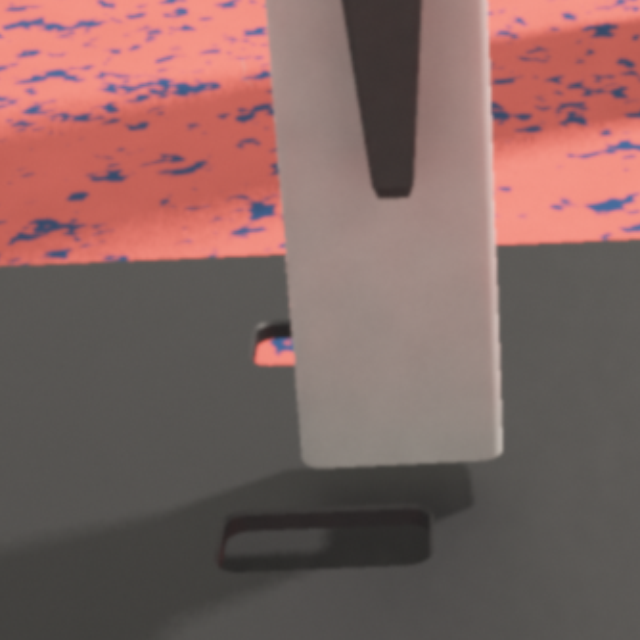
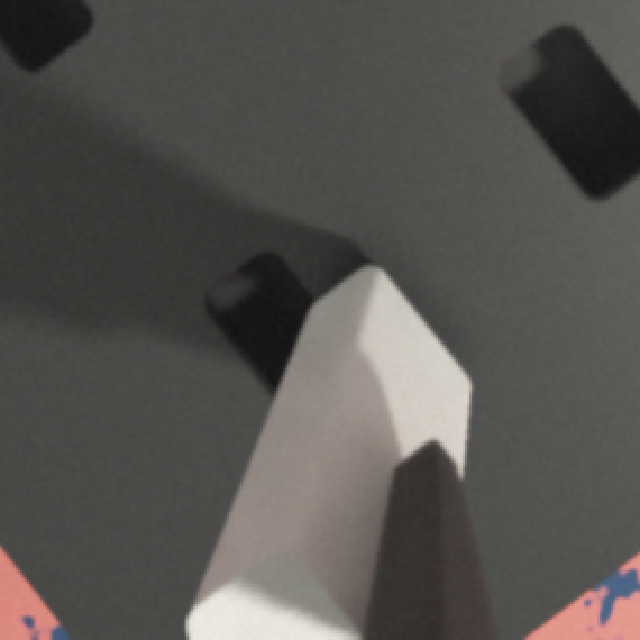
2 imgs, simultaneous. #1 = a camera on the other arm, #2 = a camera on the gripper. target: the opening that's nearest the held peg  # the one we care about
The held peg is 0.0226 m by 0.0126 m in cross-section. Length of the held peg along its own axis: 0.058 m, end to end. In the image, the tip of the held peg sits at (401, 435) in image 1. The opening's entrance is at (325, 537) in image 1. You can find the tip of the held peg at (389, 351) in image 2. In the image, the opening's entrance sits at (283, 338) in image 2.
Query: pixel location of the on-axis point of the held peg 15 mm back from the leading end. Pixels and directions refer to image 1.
(395, 319)
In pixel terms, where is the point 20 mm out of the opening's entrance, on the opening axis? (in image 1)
(313, 373)
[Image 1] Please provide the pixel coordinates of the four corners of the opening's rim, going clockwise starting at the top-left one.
(225, 512), (430, 504), (429, 562), (216, 571)
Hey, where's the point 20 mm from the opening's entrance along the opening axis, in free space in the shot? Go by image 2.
(258, 410)
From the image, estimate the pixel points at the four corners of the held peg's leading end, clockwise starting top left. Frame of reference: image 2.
(301, 313), (373, 259), (477, 389), (405, 442)
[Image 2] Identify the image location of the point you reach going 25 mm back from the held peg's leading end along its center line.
(364, 459)
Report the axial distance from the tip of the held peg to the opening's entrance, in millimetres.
5.7
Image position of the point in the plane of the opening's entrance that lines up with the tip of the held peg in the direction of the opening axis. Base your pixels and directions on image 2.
(392, 332)
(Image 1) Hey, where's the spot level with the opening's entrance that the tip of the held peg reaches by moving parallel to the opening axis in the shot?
(404, 479)
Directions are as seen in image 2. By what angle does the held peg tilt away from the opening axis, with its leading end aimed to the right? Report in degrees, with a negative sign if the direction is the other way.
2
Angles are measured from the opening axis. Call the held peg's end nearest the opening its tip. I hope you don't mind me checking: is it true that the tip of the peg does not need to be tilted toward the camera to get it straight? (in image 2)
Yes
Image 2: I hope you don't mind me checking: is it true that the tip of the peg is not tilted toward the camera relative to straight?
No
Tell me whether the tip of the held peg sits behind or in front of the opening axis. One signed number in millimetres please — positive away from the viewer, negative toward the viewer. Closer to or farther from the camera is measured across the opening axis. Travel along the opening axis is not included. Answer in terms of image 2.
-4.6
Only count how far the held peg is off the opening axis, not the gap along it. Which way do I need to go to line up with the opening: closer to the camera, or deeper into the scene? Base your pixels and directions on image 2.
Deeper into the scene.
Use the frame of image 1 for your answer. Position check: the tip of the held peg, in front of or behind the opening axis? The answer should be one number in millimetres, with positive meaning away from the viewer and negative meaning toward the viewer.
12.2
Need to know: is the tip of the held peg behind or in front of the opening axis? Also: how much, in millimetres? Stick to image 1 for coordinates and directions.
12.2 mm behind
